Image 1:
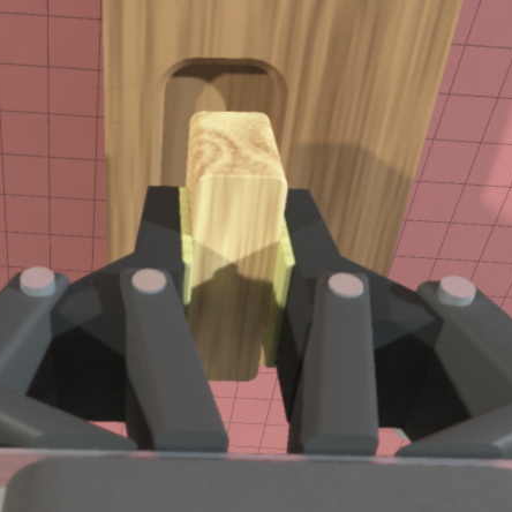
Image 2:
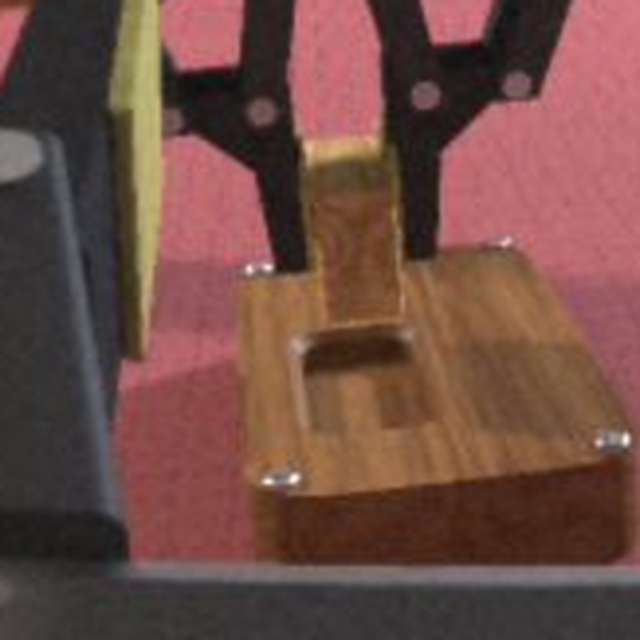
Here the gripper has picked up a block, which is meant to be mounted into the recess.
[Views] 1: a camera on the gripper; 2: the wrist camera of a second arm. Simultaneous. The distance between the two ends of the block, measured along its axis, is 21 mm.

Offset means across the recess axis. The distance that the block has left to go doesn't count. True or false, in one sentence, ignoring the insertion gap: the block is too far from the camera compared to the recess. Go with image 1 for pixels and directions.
False, it is not too far from the camera.
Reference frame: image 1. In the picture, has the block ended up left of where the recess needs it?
No
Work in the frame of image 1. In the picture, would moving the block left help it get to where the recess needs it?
Yes
